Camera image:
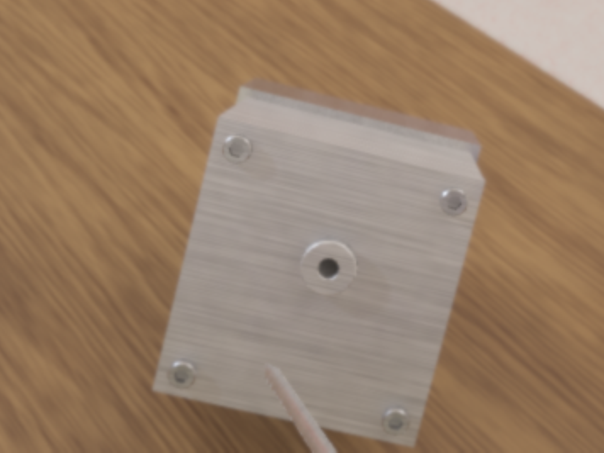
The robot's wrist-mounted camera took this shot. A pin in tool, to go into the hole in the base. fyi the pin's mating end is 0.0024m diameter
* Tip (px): (265, 364)
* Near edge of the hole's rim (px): (331, 259)
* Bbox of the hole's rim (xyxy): [317, 258, 338, 279]
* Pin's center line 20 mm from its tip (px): (311, 432)
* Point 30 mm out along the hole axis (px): (310, 341)

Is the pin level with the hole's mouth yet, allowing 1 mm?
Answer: No
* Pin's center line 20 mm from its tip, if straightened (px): (237, 445)
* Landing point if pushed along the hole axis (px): (294, 282)

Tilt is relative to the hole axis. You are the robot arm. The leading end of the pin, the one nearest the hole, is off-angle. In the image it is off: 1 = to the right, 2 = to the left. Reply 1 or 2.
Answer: 2

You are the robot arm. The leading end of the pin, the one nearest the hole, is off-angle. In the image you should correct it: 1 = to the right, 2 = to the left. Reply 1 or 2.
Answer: 1

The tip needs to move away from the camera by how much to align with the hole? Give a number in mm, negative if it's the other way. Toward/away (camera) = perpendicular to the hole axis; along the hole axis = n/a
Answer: -4.8

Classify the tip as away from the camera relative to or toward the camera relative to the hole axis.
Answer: Away
